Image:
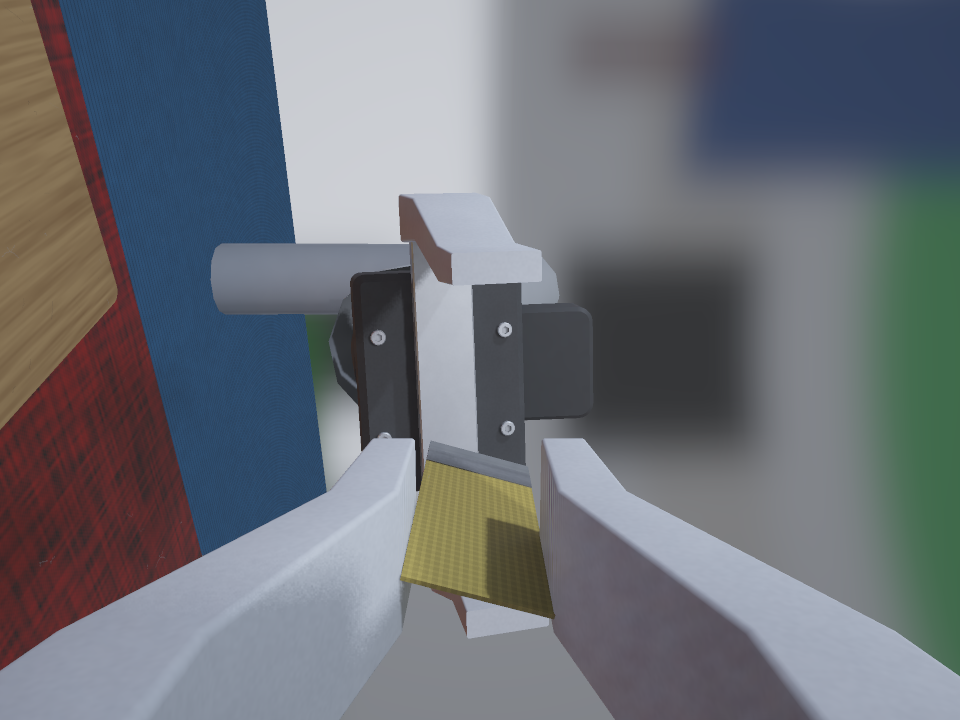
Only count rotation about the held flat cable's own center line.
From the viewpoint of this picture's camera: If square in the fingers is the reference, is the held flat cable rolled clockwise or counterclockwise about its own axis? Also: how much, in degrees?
16° clockwise
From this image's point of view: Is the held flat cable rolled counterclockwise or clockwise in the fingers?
Clockwise
